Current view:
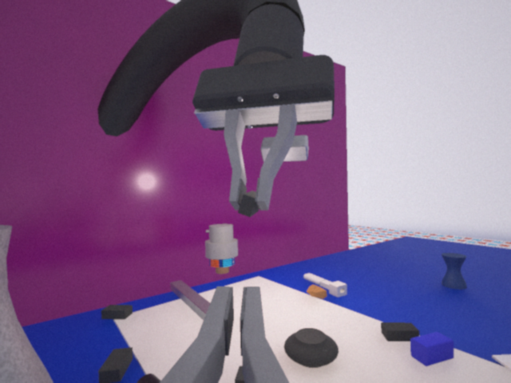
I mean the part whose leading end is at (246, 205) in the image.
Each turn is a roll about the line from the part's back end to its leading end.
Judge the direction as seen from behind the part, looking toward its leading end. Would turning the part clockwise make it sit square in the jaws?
Yes
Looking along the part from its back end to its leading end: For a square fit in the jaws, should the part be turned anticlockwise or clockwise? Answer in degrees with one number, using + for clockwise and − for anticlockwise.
20
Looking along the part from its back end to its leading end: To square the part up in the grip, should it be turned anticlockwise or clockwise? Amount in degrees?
Clockwise, 20°
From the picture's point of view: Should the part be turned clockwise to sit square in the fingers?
No
